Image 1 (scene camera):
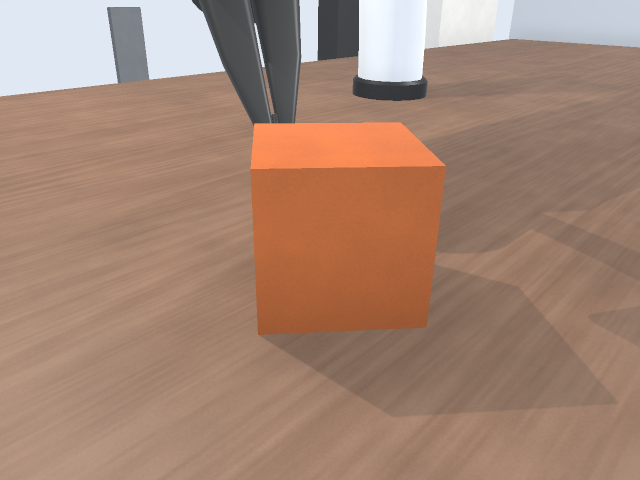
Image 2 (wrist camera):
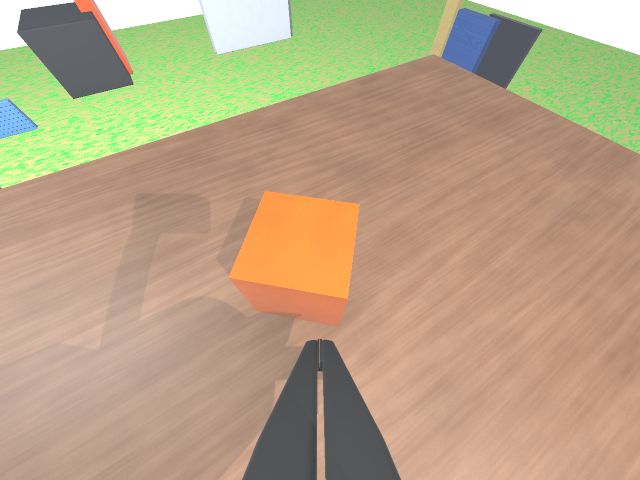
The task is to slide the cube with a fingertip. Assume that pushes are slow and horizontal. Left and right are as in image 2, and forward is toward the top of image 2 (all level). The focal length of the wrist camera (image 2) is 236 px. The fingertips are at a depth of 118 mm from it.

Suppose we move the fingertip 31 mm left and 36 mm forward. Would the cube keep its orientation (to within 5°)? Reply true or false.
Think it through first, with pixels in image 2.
The push goes from [319, 343] to [266, 276].
In image 2, it goes mostly up.
The center of mass is at [303, 261]. Projected to the push's height, it's at [302, 249].
The push's line passes left of the center of mass.
Pushing up, left of the center of mass, turns it clockwise.
Answer: false
